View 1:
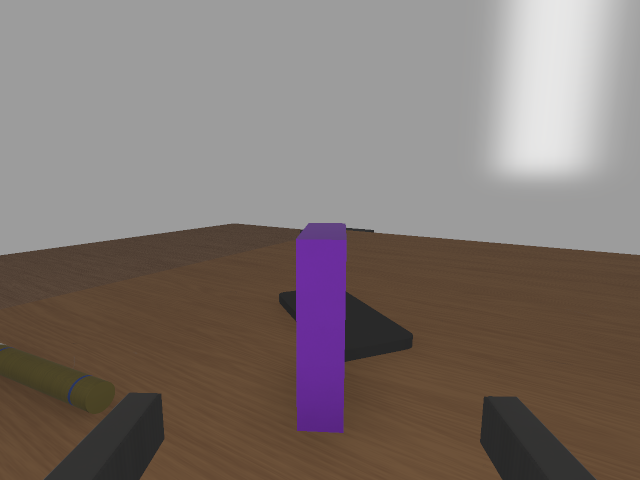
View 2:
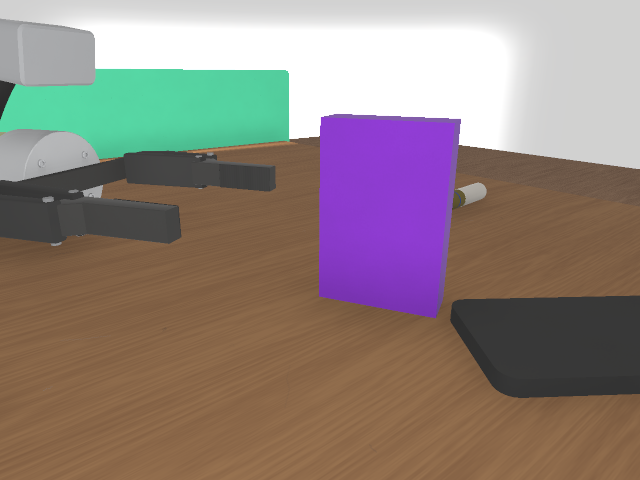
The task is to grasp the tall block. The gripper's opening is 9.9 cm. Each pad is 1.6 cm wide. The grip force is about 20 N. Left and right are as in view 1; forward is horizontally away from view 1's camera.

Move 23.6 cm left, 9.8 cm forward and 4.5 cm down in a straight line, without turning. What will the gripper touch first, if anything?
The table
